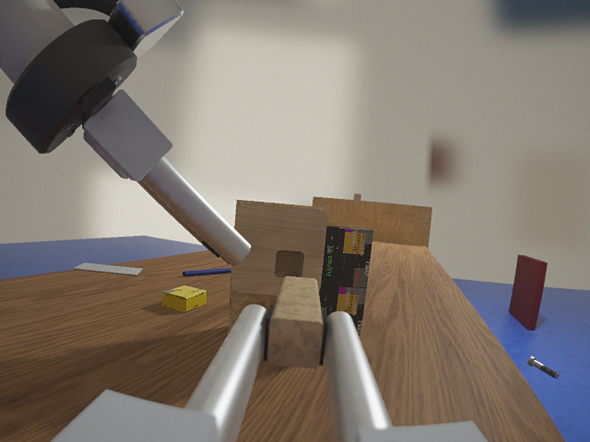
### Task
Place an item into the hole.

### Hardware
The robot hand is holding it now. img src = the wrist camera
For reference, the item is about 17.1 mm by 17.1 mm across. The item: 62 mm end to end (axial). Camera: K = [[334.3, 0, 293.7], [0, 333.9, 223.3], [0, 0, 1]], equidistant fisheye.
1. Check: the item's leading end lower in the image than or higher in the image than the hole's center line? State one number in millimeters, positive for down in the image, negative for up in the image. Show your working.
Tip at (299, 293), hole at (289, 264)
Gap along the axis ≈ 65.9 mm
Pushed straight in, it lands at (285, 269)
Its miss has a component of 4.4 px down in the image
Scale that way ≈ 1.41 px/mm
Offset = 4.4 / 1.41 = 3.1 mm
Answer: 3.1
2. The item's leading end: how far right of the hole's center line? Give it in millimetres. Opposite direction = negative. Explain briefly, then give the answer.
Tip at (299, 293), hole at (289, 264)
Gap along the axis ≈ 65.9 mm
Pushed straight in, it lands at (285, 269)
Its miss has a component of 3.6 px left
Scale that way ≈ 1.44 px/mm
Offset = 3.6 / 1.44 = 2.5 mm
Answer: -2.5
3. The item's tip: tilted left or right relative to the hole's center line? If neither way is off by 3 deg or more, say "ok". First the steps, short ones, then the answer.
Tip at (299, 293)
50 mm back along its center line: (296, 330)
If it were straight, that would be at (318, 329)
The difference has a component of 22.4 px left
At about 2.77 px/mm, that's 22.4 / 2.77 = 8.1 mm
Its back end leans asin(8.1 / 50) = 9° that way, so its tip points right
Answer: right
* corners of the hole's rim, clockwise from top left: (276, 249), (304, 251), (301, 279), (274, 277)
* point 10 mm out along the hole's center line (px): (291, 267)
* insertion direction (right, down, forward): [-0.13, -0.06, 0.99]
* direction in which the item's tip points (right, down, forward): [0.04, -0.06, 1.00]
